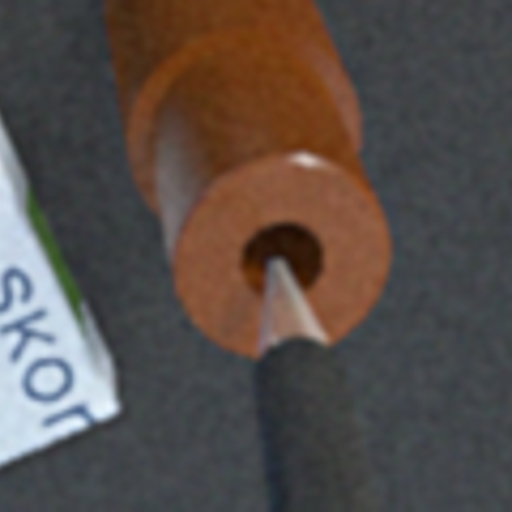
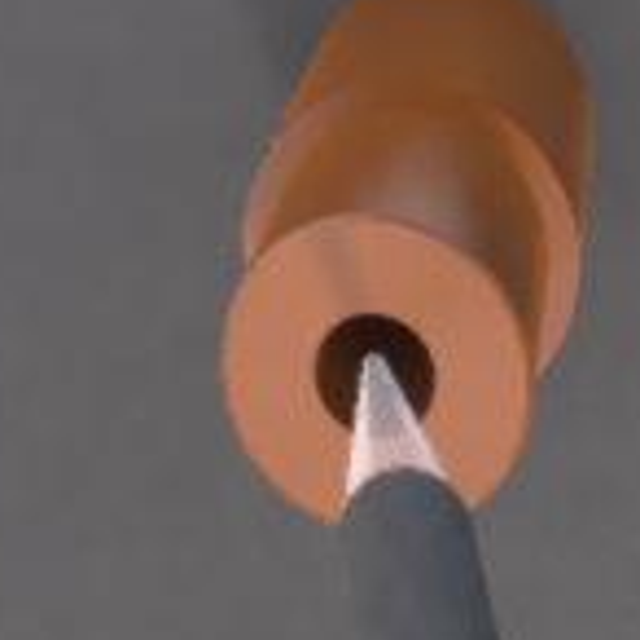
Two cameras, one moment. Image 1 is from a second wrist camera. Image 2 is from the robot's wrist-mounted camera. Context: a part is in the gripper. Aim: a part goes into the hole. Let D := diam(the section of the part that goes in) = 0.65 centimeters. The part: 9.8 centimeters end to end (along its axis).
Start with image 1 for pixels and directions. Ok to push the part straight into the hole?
Not yet. Swing the part's tail end 2.1° to the right and 10.8° further from the camera, pivoting on its tip. Shift the part 0.7 mm to the right. Then guide it straight in.
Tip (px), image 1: [276, 267]
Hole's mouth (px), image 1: [282, 260]
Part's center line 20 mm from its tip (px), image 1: [298, 377]
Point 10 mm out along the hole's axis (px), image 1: [304, 332]
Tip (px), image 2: [374, 365]
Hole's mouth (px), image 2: [374, 375]
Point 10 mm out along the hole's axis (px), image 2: [354, 447]
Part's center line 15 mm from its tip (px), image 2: [395, 483]
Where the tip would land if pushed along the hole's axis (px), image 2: [375, 363]
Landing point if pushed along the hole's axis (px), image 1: [275, 265]
